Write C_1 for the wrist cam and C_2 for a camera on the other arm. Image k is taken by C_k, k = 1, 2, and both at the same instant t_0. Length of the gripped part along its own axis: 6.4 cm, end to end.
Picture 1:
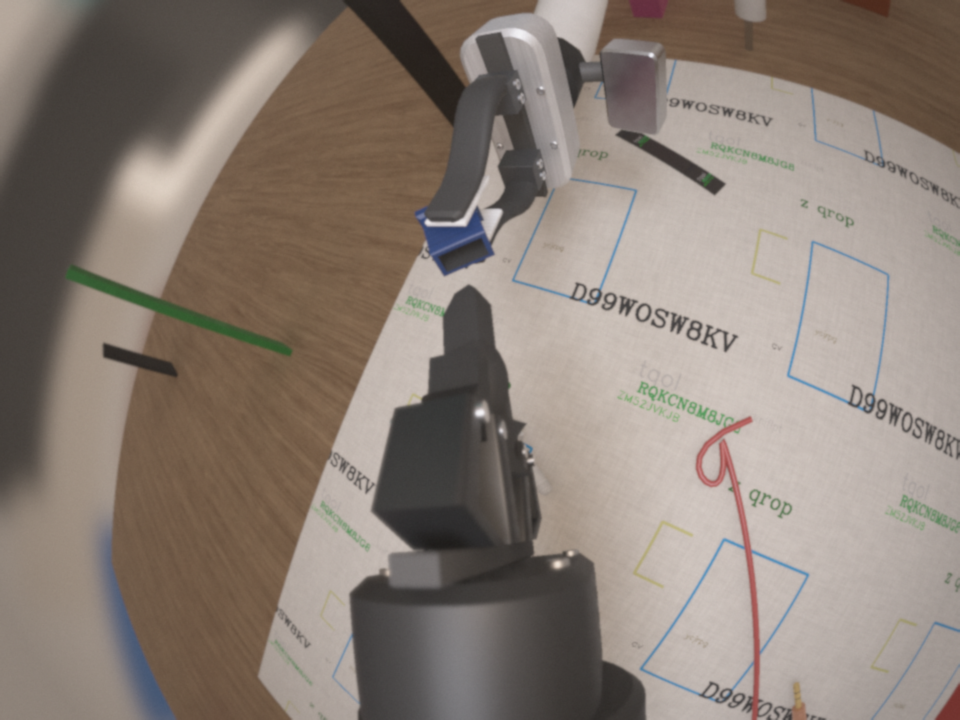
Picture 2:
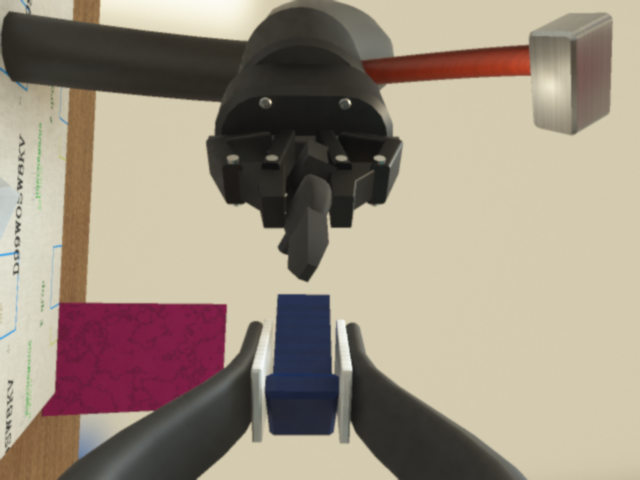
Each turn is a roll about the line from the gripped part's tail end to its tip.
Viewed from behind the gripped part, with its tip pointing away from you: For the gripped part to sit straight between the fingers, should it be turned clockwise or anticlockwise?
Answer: clockwise

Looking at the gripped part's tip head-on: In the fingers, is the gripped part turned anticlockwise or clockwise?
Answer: clockwise

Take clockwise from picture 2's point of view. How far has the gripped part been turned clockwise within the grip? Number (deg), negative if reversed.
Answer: 26

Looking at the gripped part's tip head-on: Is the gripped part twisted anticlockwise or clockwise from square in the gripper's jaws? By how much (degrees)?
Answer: 26° clockwise
